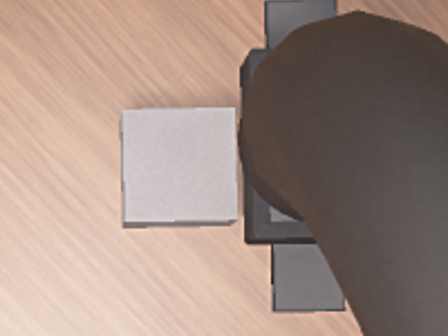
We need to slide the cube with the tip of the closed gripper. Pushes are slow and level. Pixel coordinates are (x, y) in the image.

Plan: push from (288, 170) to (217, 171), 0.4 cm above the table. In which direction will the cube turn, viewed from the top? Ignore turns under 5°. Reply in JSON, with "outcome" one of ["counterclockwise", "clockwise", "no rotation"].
{"outcome": "no rotation"}
